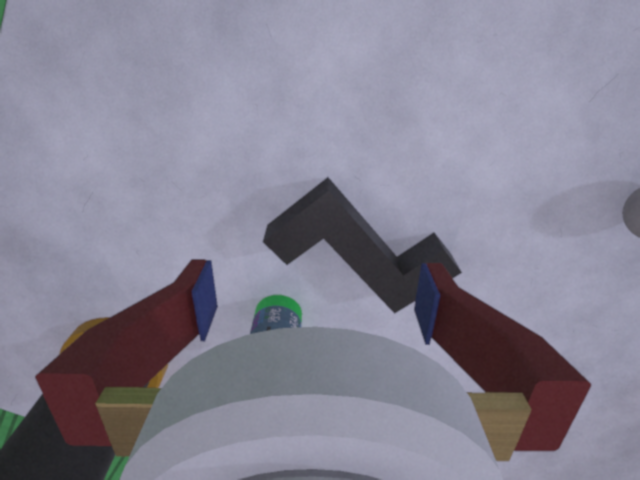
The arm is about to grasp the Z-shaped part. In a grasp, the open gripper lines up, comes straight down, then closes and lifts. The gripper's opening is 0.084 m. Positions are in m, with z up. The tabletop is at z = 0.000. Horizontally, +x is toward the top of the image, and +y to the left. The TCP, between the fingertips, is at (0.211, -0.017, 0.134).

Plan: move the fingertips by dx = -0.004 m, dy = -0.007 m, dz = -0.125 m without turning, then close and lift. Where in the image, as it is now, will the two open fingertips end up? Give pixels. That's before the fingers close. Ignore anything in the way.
(267, 184) and (387, 186)

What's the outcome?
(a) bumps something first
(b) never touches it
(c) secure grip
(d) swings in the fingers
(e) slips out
e

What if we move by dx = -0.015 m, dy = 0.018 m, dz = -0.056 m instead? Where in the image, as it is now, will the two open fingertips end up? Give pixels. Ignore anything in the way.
(209, 246) and (359, 249)

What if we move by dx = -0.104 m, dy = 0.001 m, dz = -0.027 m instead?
(246, 398) and (384, 400)

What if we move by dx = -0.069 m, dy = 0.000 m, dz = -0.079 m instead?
(256, 300) and (379, 302)

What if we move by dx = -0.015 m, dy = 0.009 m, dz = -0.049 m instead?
(223, 254) and (378, 257)
